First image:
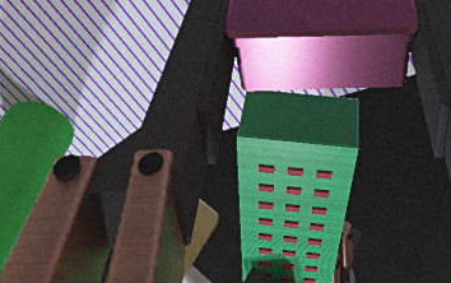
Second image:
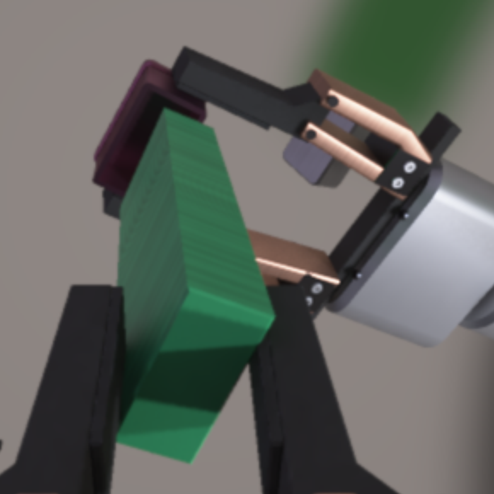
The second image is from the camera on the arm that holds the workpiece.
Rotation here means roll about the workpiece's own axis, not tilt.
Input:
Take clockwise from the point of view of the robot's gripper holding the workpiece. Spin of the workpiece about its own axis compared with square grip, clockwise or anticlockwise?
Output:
Clockwise
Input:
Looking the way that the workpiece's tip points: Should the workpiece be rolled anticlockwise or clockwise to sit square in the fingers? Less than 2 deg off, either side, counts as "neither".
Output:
Anticlockwise
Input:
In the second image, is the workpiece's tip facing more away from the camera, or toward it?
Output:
Away
